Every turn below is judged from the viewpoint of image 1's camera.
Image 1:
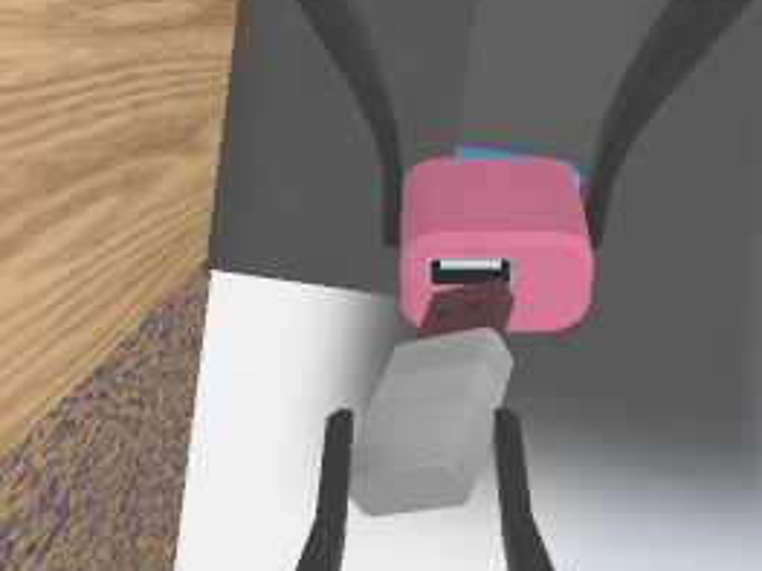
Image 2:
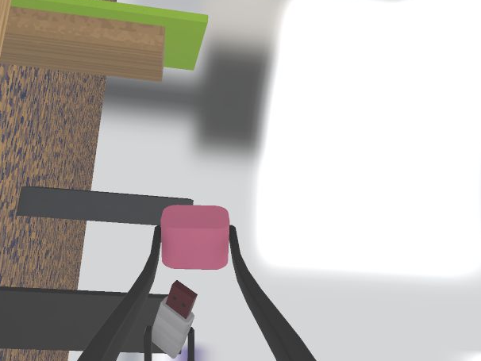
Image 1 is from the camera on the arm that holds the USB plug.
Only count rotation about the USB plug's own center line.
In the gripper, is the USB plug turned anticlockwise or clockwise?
Anticlockwise
